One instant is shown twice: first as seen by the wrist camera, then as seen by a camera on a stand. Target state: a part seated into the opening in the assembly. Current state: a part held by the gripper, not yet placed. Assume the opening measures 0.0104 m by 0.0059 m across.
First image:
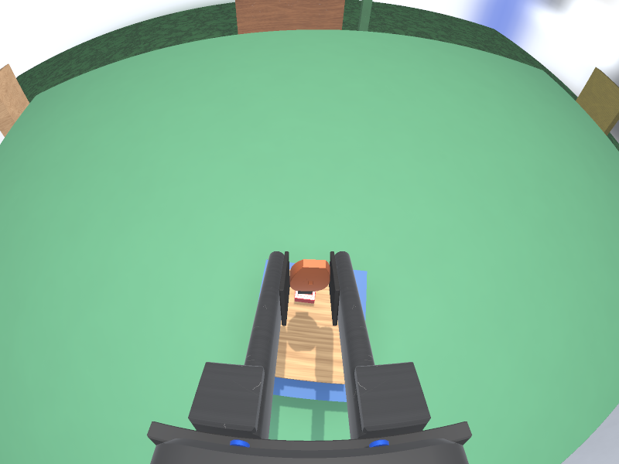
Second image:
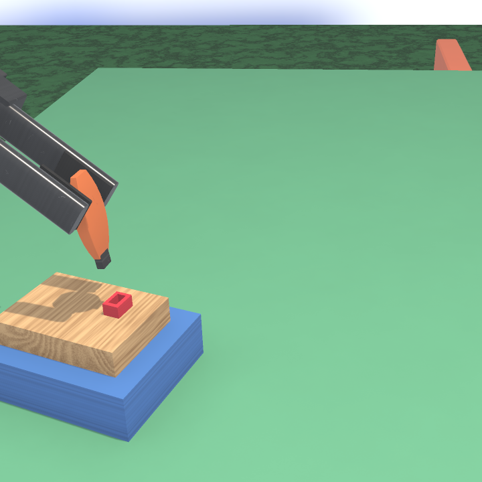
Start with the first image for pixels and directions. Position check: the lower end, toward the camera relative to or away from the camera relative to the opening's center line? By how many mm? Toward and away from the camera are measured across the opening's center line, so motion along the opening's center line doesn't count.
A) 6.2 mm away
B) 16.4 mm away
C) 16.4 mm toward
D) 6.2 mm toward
D

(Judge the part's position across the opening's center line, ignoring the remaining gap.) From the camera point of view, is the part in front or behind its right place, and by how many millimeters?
In front, 6.2 mm

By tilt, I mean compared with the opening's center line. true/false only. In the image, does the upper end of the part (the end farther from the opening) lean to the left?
false

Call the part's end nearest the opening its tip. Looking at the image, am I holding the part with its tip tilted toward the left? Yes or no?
Yes

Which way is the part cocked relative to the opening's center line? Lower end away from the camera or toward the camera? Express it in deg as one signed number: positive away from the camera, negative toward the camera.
6

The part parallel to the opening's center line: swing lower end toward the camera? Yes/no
yes

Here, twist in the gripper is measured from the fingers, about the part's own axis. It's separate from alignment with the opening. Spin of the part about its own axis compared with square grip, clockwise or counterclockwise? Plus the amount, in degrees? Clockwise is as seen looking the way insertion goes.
clockwise, 1°
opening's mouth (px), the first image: (305, 292)
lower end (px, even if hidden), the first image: (304, 290)
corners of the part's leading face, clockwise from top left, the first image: (298, 287), (311, 287), (311, 294), (298, 293)
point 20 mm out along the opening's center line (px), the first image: (306, 283)
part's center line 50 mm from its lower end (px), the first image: (312, 268)
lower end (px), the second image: (104, 265)
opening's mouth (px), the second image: (116, 298)
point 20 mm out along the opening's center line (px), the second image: (113, 269)
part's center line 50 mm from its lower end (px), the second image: (82, 188)
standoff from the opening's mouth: 21.4 mm
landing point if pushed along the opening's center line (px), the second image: (108, 296)
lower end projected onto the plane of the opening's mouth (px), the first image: (303, 300)

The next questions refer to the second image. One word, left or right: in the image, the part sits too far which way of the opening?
left

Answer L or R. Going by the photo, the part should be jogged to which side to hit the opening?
R
